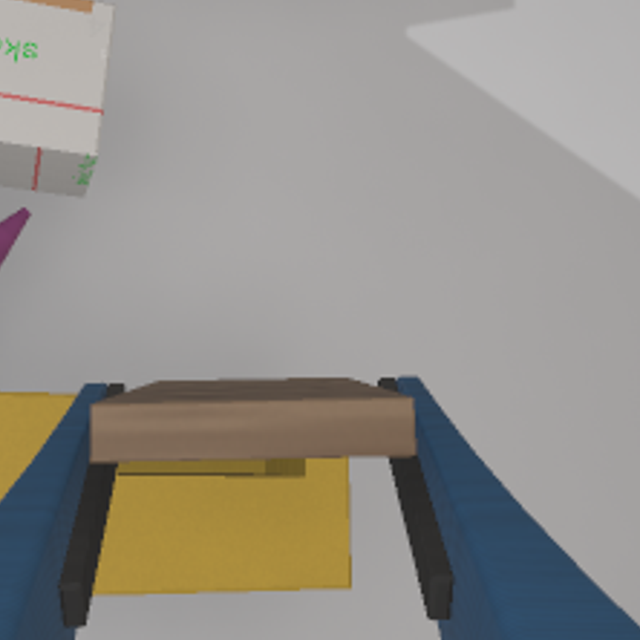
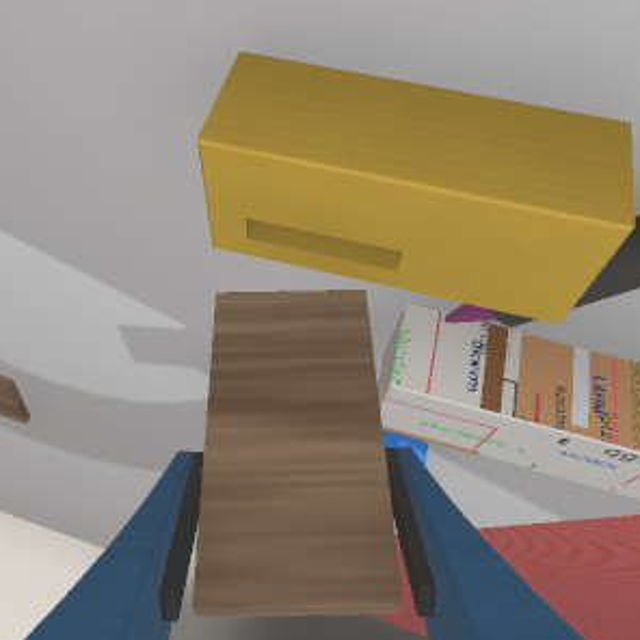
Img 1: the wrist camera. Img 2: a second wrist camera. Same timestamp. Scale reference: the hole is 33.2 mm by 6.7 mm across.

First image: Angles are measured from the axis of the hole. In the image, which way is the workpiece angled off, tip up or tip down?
Tip up
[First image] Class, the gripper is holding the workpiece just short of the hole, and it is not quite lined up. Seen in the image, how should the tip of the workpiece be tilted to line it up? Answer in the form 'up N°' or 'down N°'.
down 6°
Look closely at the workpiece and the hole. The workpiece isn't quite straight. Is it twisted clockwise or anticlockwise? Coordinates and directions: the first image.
anticlockwise
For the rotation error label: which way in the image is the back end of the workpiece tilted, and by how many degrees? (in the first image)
Left, 15°
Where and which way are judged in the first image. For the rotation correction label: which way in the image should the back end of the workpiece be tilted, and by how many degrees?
Right, 15°
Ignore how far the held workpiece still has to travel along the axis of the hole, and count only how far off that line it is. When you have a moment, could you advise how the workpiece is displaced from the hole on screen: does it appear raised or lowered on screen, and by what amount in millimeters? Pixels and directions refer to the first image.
Raised, 9.8 mm
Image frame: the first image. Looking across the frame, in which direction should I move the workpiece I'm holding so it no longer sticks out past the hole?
To the left.
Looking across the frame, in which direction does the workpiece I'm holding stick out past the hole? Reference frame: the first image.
To the right.
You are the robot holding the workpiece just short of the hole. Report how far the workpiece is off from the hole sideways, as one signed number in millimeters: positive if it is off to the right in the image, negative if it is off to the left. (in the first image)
+4.4 mm
